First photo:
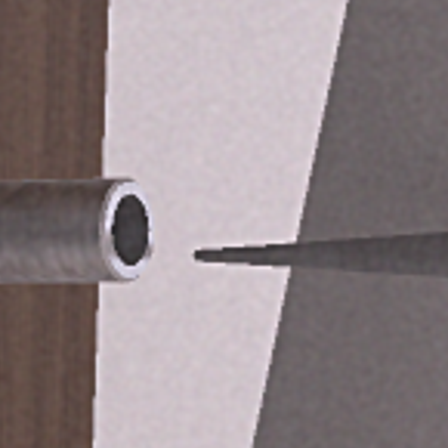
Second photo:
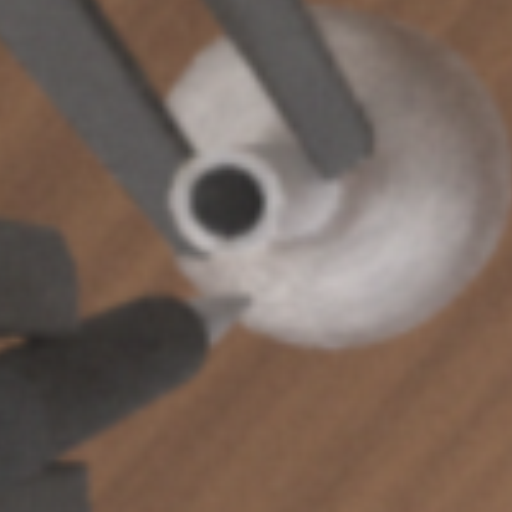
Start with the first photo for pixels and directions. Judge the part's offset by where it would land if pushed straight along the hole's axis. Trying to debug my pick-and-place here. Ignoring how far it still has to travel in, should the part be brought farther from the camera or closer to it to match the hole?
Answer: Closer
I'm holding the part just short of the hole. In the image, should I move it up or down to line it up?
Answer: up
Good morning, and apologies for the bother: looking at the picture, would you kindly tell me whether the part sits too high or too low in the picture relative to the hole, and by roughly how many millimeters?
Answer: Too low, by 2.7 mm
